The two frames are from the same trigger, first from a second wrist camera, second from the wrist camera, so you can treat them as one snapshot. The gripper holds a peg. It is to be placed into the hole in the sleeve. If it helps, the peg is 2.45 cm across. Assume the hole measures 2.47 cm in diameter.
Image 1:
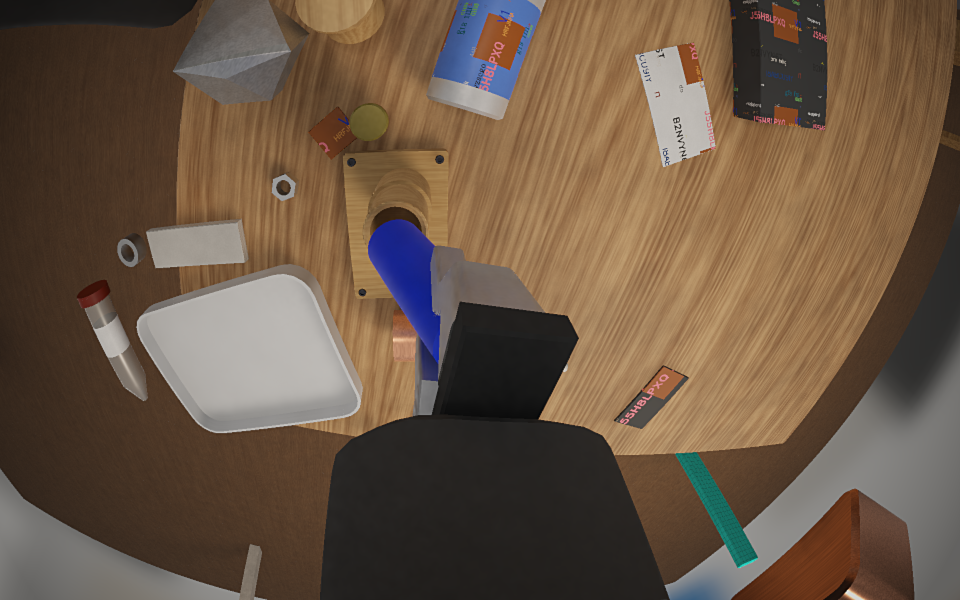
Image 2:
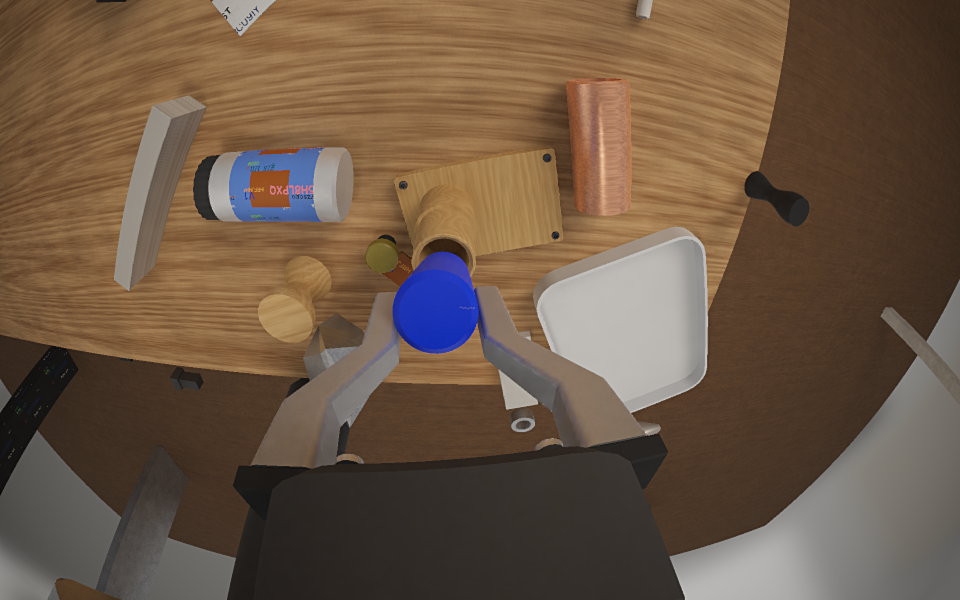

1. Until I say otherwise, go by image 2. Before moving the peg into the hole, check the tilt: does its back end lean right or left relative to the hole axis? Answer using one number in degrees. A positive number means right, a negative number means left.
-1
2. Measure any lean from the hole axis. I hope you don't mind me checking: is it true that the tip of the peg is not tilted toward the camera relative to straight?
Yes
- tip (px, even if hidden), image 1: (393, 244)
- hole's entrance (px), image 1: (395, 233)
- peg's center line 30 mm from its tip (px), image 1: (419, 276)
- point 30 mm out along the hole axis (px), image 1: (390, 259)
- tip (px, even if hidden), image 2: (442, 278)
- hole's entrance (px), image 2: (443, 263)
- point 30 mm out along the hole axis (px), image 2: (442, 297)
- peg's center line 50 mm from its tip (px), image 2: (438, 299)
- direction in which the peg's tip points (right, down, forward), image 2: [-0.06, -0.20, 0.98]
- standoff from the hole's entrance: 14.2 mm
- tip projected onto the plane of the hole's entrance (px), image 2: (443, 263)
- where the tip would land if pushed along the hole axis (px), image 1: (395, 233)
